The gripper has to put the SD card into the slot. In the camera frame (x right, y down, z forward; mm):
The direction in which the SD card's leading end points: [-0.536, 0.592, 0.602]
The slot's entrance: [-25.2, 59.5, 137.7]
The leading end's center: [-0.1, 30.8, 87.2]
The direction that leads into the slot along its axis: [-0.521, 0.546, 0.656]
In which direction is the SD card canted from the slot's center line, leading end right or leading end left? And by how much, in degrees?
left, 1 degree
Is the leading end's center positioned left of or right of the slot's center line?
left
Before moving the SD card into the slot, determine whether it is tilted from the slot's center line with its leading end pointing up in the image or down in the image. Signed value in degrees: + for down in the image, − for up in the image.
+4
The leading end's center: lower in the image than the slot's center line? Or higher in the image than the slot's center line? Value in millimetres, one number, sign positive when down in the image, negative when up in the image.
+10.1
